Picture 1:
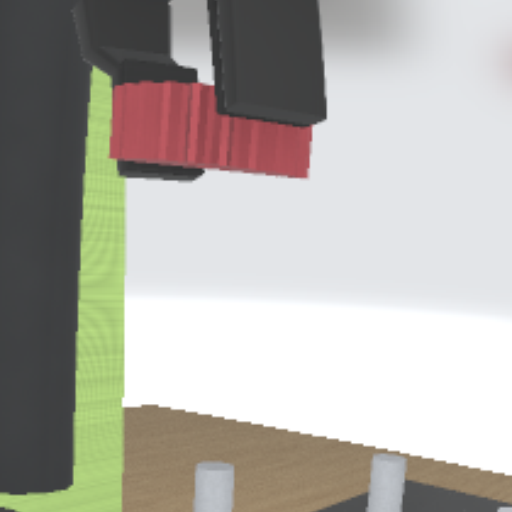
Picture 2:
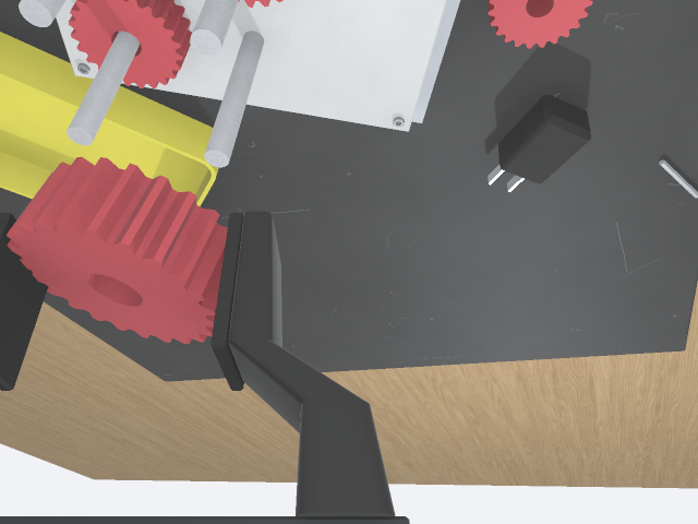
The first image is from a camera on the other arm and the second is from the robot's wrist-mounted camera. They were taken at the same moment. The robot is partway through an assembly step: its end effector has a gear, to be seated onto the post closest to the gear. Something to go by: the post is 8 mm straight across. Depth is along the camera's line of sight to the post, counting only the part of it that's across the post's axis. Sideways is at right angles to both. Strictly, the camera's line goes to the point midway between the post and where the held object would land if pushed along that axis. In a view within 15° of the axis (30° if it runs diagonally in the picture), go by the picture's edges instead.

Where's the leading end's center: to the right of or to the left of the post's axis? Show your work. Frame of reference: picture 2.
Leading end at [149, 229], post at [206, 43]
Gap along the axis ≈ 60.7 mm
Pushed straight on, it lands at [219, 40]
Its miss has a component of 11.4 px to the right
Scale that way ≈ 4.16 px/mm
Offset = 11.4 / 4.16 = 2.7 mm
=> right

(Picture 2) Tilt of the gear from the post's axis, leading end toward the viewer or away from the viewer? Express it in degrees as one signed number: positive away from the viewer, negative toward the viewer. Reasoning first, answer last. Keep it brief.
Leading end at [149, 229]
10 mm back along its center line: [126, 271]
If it were straight, that would be at [134, 272]
The difference has a component of 2.1 px away from the viewer
At about 2.51 px/mm, that's 2.1 / 2.51 = 0.8 mm
Its rear end leans asin(0.8 / 10) = 5° that way, so its leading end points toward the viewer
=> -5

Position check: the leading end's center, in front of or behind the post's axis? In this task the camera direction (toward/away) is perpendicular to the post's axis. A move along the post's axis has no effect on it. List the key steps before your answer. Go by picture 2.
Picture 2: leading end at [149, 229], post at [206, 43]
Picture 1: leading end at [208, 166], post at [215, 466]
Let g be the gap along the axis, d the offset away from picture 2's camera, and s the offset to the right in picture 2
s ≈ 2.7 mm
In picture 2 it looks 37.1 mm out along the axis: 0.64 g + 0.76 d - 0.01 s = 37.1
In picture 1 it looks 59.6 mm out along the axis: 0.97 g + 0.01 d + 0.24 s = 59.6
Solving: g = 60.8 mm, d = -2.3 mm
=> in front

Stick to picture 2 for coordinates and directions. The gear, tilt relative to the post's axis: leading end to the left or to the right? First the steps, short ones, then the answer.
Leading end at [149, 229]
10 mm back along its center line: [126, 271]
If it were straight, that would be at [134, 272]
The difference has a component of 7.9 px to the left
At about 5.63 px/mm, that's 7.9 / 5.63 = 1.4 mm
Its rear end leans asin(1.4 / 10) = 8° that way, so its leading end points to the right
=> right

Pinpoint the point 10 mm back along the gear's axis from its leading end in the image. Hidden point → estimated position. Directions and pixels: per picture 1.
[212, 118]

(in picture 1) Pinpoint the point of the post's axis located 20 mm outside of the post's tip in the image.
[219, 368]

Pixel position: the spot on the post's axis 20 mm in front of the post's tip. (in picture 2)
[186, 95]

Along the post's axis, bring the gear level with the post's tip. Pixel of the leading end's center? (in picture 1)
[202, 462]

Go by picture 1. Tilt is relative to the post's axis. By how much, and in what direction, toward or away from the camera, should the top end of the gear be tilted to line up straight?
8° away from the camera
